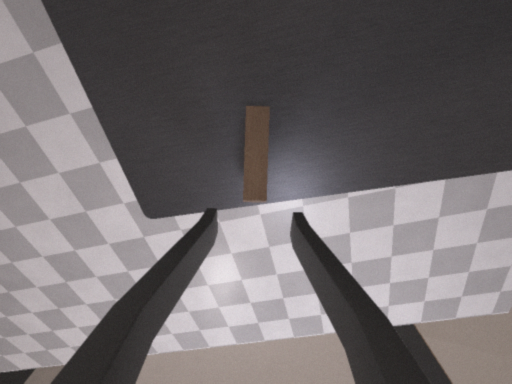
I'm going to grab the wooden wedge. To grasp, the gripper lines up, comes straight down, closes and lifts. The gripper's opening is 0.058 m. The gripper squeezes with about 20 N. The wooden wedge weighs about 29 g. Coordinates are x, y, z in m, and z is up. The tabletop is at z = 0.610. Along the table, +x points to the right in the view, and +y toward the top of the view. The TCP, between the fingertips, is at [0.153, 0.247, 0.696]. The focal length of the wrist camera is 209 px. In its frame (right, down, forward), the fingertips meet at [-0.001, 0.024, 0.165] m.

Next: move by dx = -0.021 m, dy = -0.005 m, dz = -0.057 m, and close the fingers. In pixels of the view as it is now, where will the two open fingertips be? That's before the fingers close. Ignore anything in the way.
[207, 193] and [263, 195]

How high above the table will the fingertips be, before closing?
0.028 m

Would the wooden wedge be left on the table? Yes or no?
Yes

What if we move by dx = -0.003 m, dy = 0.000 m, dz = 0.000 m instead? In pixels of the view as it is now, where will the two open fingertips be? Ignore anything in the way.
[214, 220] and [287, 223]

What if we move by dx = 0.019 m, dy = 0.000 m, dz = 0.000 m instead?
[241, 220] and [315, 223]
